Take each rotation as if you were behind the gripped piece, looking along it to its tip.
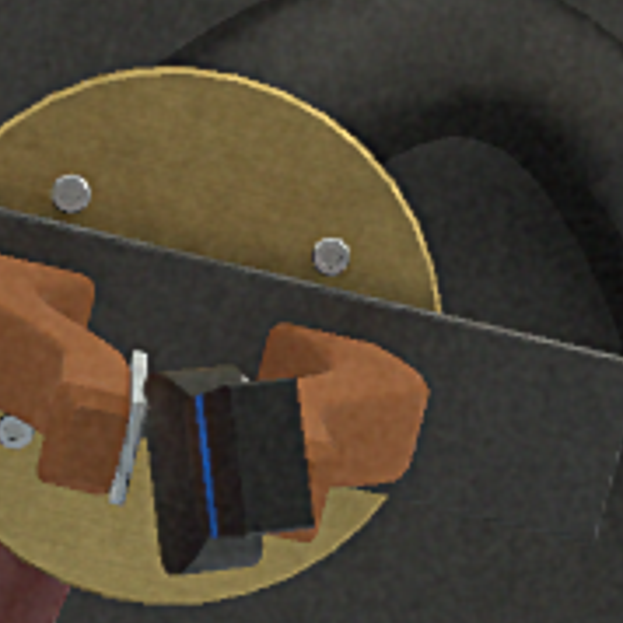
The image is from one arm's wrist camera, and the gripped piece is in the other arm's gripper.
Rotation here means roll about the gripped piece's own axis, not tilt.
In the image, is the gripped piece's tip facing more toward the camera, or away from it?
Toward

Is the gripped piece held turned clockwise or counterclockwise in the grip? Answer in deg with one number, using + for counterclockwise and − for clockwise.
-20
